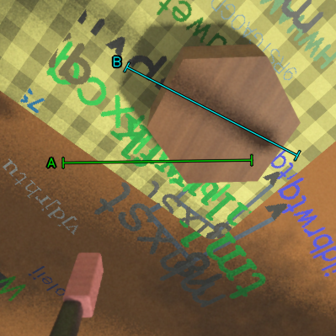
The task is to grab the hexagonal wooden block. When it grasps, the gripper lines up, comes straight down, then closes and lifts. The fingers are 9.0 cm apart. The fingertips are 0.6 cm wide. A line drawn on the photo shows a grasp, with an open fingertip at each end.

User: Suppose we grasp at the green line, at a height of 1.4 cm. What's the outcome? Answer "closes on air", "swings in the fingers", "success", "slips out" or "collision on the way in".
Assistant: collision on the way in
